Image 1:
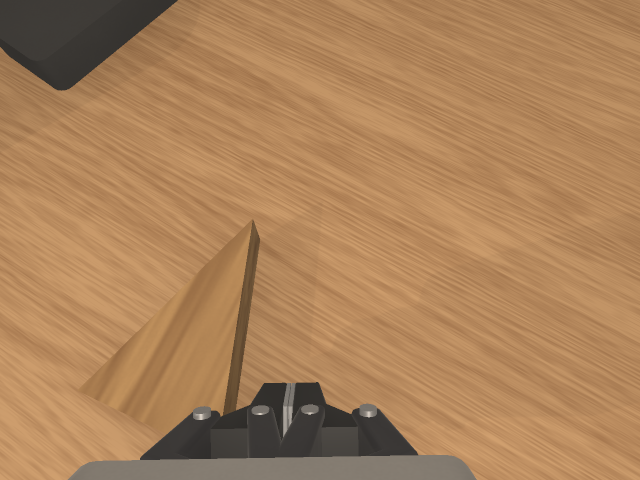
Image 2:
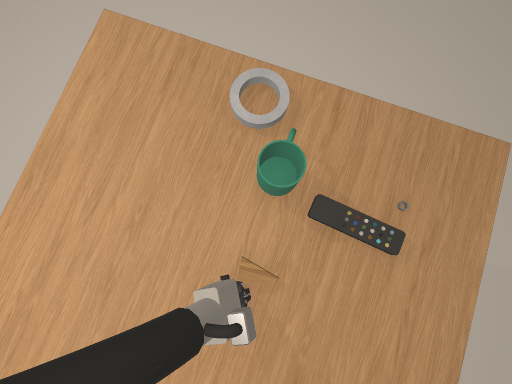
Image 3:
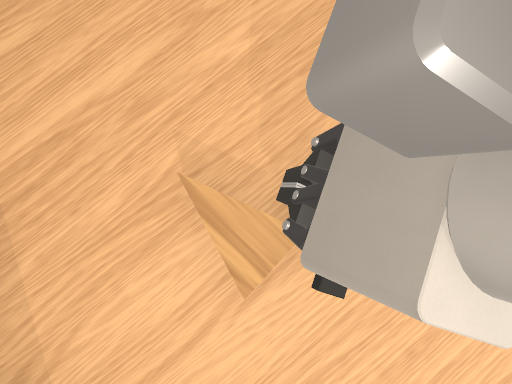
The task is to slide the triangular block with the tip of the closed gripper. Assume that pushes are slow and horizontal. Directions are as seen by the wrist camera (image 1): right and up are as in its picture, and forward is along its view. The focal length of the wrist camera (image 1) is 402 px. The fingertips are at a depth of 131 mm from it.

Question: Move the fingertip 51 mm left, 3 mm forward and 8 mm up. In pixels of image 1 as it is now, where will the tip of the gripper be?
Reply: (138, 388)

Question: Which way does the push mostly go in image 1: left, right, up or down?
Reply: left

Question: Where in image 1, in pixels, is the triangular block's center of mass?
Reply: (194, 349)

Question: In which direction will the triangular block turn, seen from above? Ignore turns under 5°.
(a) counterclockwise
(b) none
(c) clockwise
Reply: c

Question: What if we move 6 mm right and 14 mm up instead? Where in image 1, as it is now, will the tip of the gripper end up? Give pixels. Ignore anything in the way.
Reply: (309, 371)
